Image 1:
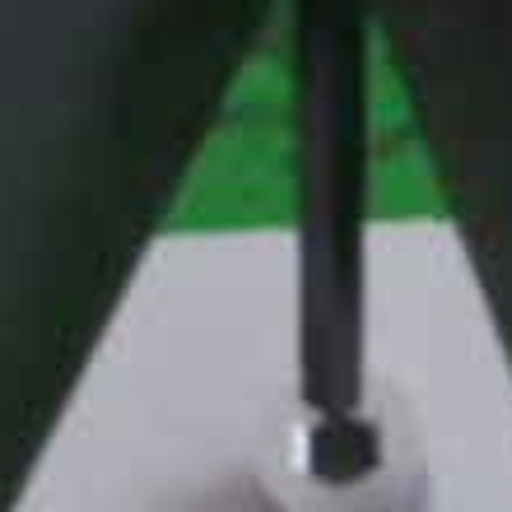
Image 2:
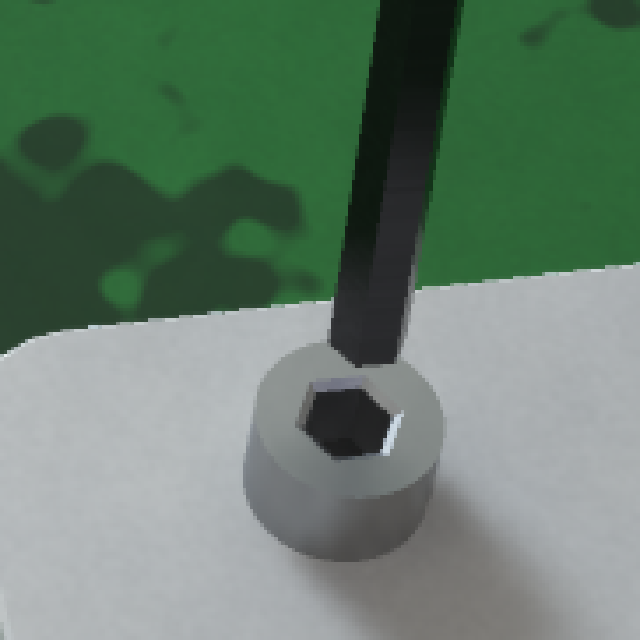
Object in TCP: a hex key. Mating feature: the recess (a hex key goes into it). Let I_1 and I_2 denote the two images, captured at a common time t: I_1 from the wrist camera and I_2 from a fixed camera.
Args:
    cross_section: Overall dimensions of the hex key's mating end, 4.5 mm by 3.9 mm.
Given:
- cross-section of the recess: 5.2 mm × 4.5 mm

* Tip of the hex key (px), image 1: (332,389)
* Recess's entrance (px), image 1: (339,444)
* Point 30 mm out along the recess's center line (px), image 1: (280,156)
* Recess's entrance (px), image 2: (349,417)
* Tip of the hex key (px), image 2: (366,342)
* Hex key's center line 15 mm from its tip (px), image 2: (398,147)
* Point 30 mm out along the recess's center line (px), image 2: (425,71)
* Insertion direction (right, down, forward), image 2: [-0.03, 0.68, 0.73]
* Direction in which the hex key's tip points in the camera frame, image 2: [-0.02, 0.76, 0.65]
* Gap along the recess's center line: 6.6 mm
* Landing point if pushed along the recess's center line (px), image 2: (351,413)
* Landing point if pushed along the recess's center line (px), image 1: (343,446)

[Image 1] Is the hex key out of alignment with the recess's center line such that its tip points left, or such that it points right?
Left

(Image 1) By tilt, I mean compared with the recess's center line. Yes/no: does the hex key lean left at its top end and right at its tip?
no

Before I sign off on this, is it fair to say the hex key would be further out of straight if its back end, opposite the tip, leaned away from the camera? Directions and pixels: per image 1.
No

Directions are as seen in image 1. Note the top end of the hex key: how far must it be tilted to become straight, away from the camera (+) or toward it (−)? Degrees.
1.7°

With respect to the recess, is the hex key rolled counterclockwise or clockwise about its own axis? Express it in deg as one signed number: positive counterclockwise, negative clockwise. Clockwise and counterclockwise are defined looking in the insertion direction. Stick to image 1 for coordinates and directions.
-1.7

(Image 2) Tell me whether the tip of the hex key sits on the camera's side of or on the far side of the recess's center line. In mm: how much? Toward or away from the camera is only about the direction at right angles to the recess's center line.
0.3 mm to the far side

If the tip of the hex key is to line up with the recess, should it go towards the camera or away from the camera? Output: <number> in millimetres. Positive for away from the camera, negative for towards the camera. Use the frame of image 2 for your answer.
-0.3
